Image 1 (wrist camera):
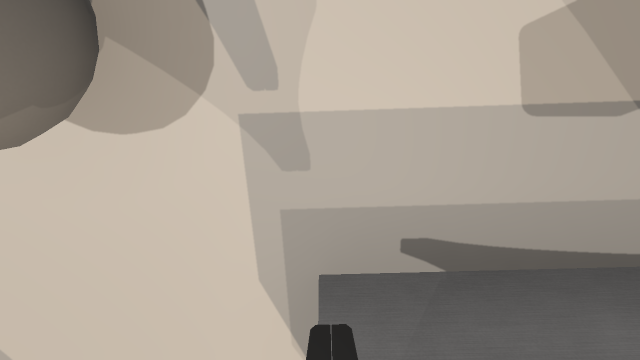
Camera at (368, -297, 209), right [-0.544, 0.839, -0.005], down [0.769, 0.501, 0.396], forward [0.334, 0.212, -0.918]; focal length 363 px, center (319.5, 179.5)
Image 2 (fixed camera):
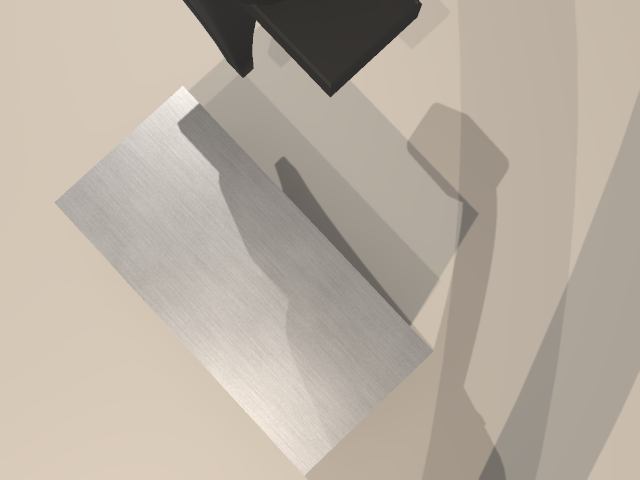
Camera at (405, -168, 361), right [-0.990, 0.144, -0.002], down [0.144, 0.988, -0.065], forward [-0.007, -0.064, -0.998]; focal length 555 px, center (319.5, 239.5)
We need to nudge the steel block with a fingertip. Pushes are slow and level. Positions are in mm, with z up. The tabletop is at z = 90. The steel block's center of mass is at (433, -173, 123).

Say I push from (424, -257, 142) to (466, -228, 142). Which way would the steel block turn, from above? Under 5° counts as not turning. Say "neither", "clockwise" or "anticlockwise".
anticlockwise
